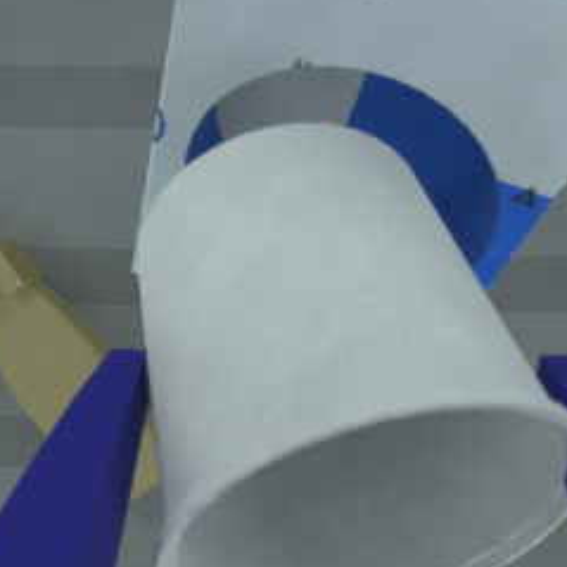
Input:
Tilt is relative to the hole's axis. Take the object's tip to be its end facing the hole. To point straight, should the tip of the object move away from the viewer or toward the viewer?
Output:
toward

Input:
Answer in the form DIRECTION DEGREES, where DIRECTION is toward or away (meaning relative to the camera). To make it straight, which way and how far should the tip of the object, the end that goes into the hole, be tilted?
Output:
toward 6

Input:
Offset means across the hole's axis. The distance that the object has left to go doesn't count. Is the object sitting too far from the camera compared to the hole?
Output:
Yes

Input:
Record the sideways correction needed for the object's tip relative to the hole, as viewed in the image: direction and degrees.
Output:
Right, 24°

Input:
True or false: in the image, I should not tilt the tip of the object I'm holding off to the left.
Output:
True

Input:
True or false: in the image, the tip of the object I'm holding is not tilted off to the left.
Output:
False

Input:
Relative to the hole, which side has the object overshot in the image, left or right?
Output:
Left
